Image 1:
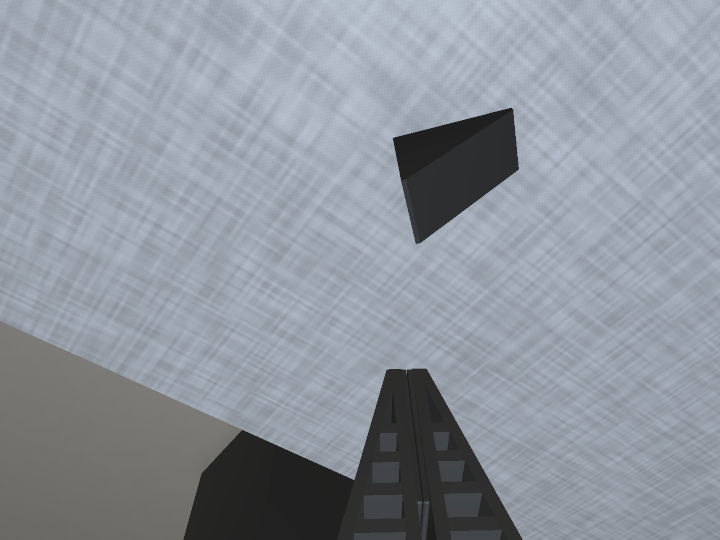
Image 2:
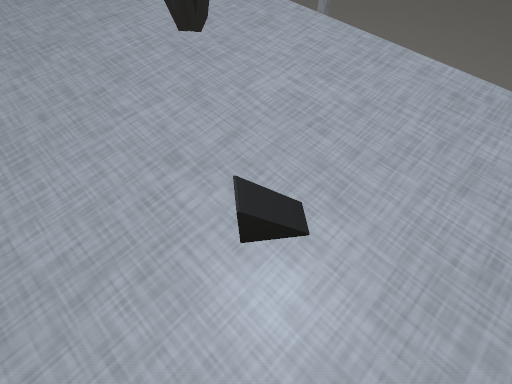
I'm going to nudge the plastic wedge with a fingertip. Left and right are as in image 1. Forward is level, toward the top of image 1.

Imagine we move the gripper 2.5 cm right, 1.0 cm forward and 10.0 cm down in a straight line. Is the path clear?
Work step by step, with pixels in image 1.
Path of the gripper's tip: [405, 387] to [451, 170]
Height above the table: 15.1 cm to 5.1 cm
Nothing is in the way.
Answer: Yes.
